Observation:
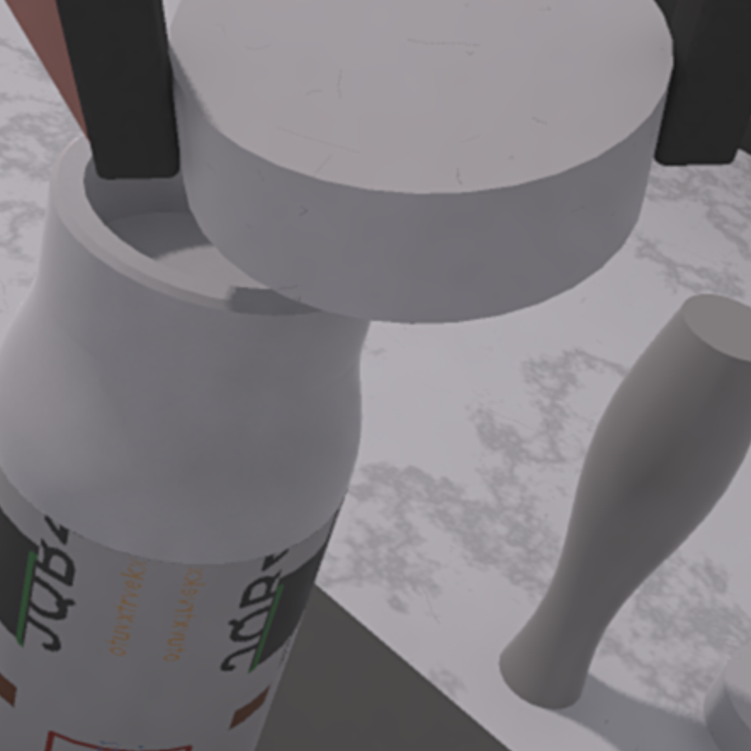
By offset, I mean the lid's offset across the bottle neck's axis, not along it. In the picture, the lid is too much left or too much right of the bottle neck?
Too much right
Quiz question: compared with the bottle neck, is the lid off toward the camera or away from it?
Toward it
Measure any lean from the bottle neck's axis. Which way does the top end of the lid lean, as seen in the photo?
Left
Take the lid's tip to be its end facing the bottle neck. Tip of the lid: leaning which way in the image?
Right
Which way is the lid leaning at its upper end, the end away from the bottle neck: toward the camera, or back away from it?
Toward the camera
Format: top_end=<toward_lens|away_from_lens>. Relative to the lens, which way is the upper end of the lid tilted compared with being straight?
top_end=toward_lens
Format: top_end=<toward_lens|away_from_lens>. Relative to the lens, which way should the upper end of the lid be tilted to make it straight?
top_end=away_from_lens
